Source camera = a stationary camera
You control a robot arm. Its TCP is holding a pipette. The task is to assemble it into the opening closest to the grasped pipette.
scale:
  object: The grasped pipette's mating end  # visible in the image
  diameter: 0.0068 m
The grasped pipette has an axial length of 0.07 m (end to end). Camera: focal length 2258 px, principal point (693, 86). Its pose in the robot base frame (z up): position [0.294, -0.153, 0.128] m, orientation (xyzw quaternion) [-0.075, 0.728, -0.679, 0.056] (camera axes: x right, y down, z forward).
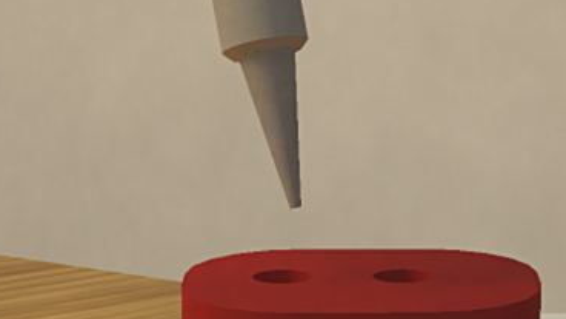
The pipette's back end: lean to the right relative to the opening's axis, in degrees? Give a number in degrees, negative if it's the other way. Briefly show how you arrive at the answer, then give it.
Tip at (295, 207)
20 mm back along its center line: (265, 45)
If it were straight, that would be at (296, 41)
The difference has a component of 31.6 px to the left
At about 8.5 px/mm, that's 31.6 / 8.5 = 3.7 mm
Its back end leans asin(3.7 / 20) = 11° that way, so its tip points to the right
=> -11
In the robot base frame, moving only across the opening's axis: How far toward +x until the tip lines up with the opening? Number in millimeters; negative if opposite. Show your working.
Move to the right ≈ -1.5 mm, along [-0.93, -0.35, 0.00]
Move further from the camera ≈ 4.1 mm, along [0.35, -0.93, 0.08]
x: -1.5 × -0.93 + 4.1 × 0.35 = 2.8 mm
=> 2.8
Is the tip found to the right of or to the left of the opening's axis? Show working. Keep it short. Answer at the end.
Tip at (295, 207), opening at (282, 276)
Gap along the axis ≈ 9.4 mm
Pushed straight in, it lands at (295, 284)
Its miss has a component of 12.8 px to the right
Scale that way ≈ 8.38 px/mm
Offset = 12.8 / 8.38 = 1.5 mm
=> Right
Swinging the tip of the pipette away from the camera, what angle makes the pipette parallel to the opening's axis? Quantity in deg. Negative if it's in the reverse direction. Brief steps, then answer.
If it were straight, the pipette would be seen about 78° from end-on
It's seen about 96° from end-on
Its back end leans 96 - 78 = 18° further from the camera, so its tip points nearer to the camera
=> 18
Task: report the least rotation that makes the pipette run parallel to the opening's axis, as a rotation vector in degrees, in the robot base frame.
[-13, -16, 1]
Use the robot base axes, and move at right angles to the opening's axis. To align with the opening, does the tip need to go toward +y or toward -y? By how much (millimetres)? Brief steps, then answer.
Move to the right ≈ -1.5 mm, along [-0.93, -0.35, 0.00]
Move further from the camera ≈ 4.1 mm, along [0.35, -0.93, 0.08]
y: -1.5 × -0.35 + 4.1 × -0.93 = -3.3 mm
=> 3.3 mm -y
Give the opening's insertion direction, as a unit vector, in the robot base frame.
[0.03, -0.07, -1.00]
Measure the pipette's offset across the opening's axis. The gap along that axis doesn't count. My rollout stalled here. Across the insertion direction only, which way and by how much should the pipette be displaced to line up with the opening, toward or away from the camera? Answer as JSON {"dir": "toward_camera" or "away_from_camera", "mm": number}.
{"dir": "away_from_camera", "mm": 4.1}
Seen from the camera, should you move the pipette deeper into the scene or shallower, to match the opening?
Deeper
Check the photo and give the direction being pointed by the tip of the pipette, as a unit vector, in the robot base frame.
[-0.26, 0.15, -0.96]
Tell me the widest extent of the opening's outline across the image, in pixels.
60
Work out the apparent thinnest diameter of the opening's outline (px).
14
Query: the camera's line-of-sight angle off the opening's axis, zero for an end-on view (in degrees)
77
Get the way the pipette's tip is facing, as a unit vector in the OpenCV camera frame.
[0.21, 0.97, -0.12]
